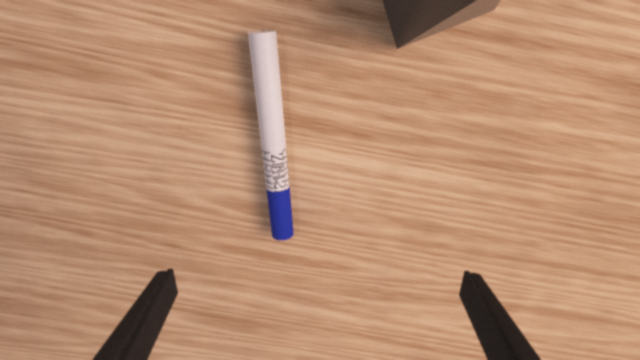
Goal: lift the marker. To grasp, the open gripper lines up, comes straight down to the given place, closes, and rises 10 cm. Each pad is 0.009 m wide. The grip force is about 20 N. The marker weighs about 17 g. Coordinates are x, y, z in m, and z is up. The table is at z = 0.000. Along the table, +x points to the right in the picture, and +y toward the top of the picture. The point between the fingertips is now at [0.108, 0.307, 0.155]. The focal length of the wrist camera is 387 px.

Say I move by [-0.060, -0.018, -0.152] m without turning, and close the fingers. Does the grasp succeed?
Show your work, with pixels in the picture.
Open fingertips: [167, 145] and [293, 146]
Their height above the table: 0.004 m
Way in: clear.
The fingers overlap it by 0.012 m from their tips.
Width at the pads: 0.015 m
Once gripped, the pads press on it head-on.
Weight: about 17 g
Center of mass: [273, 146], 0.002 m horizontally from the middle of where it's gripped
The pads can hold that.
Answer: Yes.
